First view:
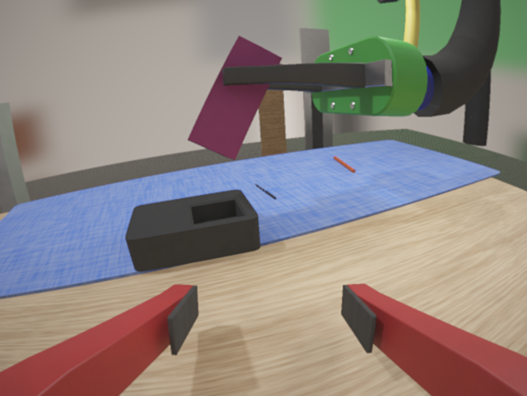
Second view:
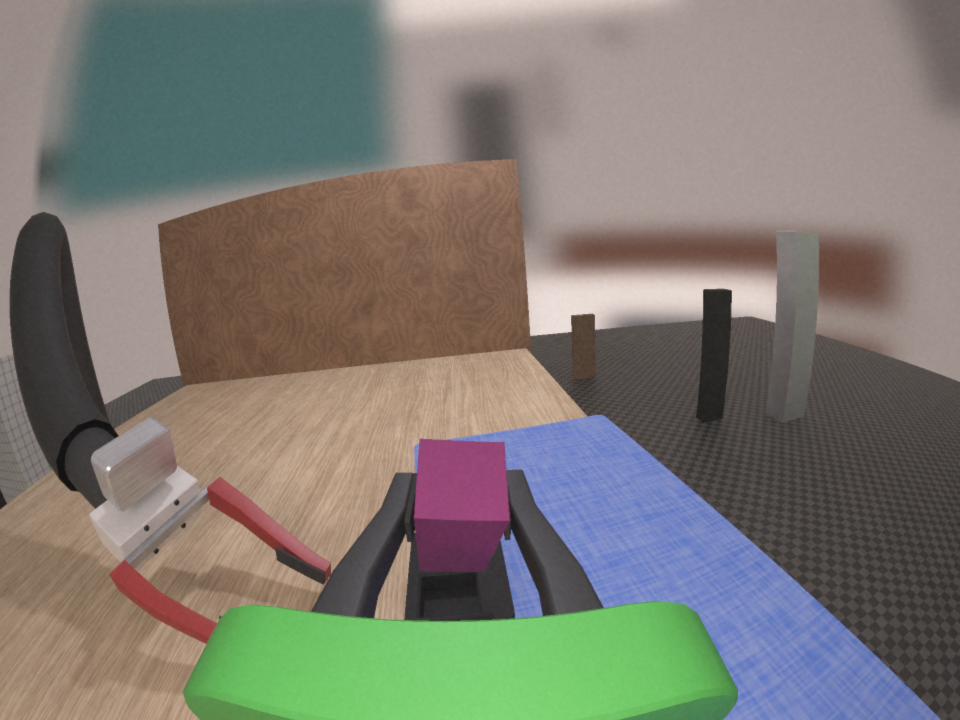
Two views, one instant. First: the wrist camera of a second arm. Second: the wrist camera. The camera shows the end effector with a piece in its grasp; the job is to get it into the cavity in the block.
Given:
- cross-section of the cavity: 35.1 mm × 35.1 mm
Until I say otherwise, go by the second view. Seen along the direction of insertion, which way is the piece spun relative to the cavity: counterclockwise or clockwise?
It's spun clockwise.

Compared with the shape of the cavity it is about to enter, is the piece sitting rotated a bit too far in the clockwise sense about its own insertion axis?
Yes

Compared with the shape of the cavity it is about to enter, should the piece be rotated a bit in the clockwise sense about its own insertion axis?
No

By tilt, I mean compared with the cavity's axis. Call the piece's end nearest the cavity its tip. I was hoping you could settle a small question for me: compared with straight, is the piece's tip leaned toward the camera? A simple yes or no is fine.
No

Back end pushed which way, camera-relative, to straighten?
Away from the camera.

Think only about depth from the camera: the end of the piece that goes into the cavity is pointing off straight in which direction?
Away from the camera

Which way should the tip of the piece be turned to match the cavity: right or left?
Right

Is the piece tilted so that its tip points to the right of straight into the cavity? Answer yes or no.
no

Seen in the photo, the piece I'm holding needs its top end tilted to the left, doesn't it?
Yes

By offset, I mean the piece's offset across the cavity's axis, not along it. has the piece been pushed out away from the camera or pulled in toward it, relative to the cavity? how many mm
pulled in toward the camera, 2.2 mm

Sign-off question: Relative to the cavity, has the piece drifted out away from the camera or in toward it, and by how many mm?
In toward the camera, 2.2 mm

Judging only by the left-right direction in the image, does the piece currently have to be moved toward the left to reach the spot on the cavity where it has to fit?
Yes
